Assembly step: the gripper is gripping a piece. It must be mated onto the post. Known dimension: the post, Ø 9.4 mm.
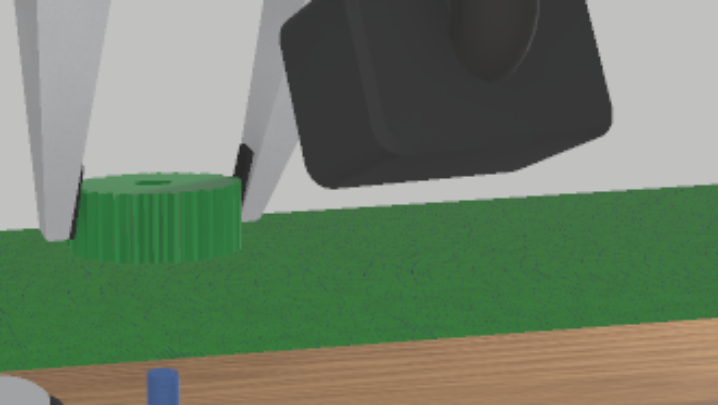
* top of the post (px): (162, 372)
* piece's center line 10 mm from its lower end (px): (153, 213)
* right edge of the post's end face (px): (178, 372)
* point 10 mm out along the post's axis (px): (162, 340)
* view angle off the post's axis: 73°
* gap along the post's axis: 37.3 mm
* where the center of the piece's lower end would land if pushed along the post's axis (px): (155, 368)
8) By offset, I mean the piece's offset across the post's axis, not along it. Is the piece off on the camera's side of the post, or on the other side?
the other side
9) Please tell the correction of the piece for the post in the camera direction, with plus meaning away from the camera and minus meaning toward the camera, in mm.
-3.8 mm
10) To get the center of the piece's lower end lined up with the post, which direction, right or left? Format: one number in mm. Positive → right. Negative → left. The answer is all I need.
2.3
